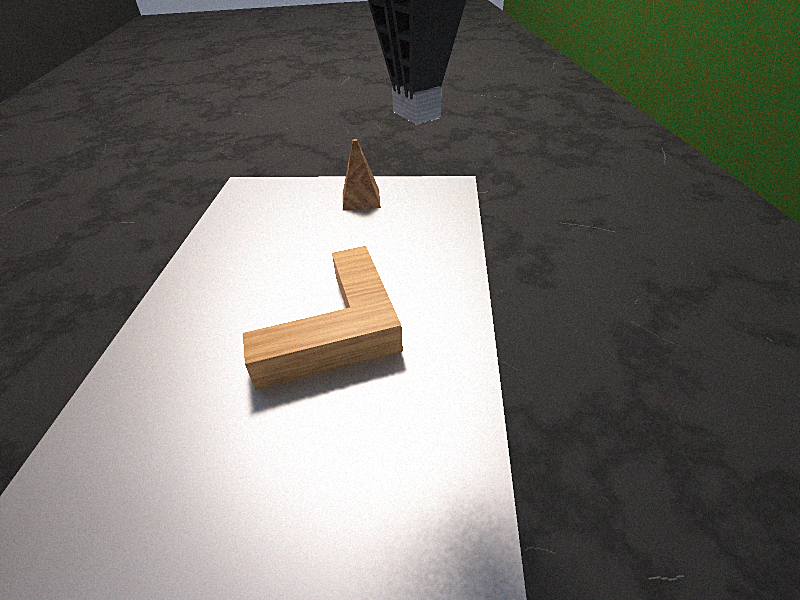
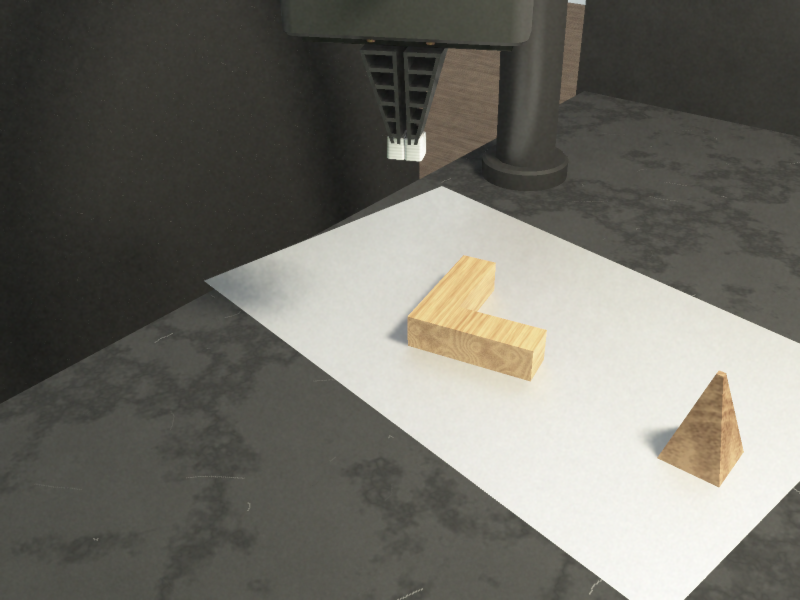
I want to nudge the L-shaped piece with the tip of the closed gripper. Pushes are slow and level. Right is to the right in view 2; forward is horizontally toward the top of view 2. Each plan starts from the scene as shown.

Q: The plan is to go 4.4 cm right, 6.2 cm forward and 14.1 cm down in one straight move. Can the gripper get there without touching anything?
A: No

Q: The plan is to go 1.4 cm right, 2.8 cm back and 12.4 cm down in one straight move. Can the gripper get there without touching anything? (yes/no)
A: yes

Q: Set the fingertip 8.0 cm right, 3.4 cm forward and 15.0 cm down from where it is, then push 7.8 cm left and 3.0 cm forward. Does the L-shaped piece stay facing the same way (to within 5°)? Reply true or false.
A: false

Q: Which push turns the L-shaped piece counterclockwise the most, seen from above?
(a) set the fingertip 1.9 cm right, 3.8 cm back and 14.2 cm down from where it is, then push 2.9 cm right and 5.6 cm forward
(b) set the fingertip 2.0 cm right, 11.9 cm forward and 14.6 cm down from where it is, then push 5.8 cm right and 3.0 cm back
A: (a)

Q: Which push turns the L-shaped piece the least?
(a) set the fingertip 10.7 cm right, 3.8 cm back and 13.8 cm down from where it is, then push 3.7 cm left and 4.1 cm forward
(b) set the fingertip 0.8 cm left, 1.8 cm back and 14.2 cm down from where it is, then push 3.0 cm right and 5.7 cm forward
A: (a)

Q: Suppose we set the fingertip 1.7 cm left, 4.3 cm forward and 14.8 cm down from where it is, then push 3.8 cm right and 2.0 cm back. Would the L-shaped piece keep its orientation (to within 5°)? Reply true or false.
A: false

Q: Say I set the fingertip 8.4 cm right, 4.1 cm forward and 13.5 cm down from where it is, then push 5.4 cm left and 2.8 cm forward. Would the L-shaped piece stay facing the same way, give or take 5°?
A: No.

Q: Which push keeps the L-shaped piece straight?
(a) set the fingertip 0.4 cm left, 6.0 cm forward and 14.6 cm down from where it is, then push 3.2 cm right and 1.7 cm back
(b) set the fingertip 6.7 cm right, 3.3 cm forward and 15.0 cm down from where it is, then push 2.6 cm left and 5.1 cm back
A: (a)
